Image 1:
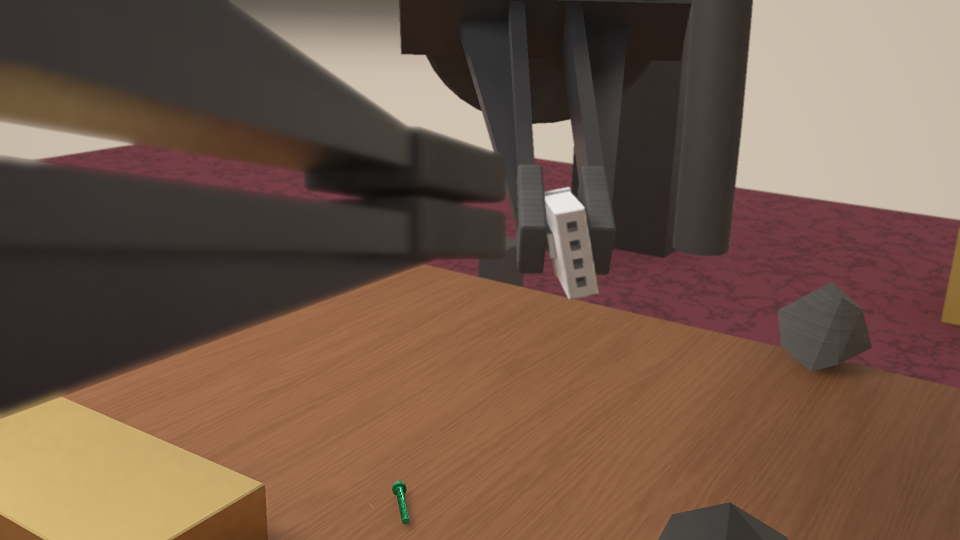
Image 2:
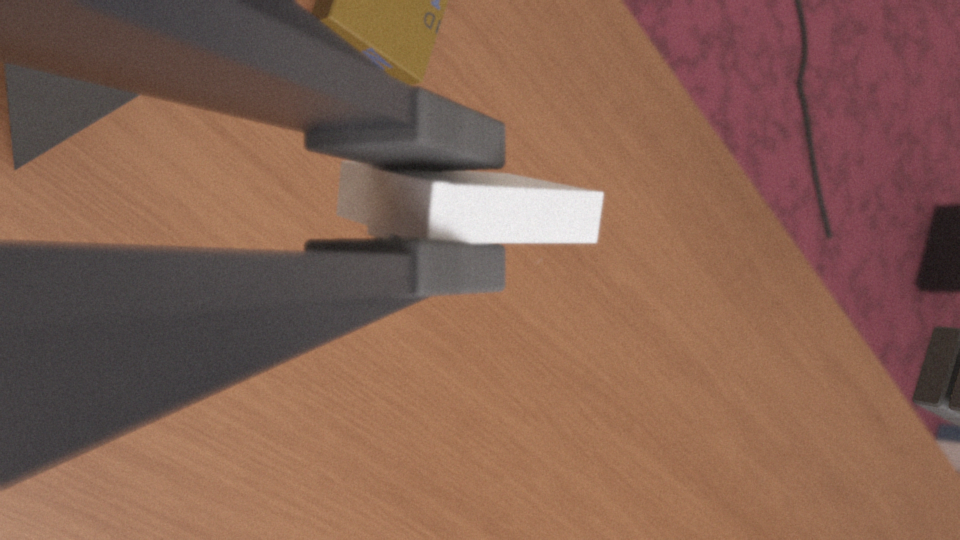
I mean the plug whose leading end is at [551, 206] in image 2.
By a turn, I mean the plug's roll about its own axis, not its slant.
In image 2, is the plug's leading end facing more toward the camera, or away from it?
Away
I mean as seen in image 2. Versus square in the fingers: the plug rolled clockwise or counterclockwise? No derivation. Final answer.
Clockwise
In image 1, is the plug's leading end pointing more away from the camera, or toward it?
Toward
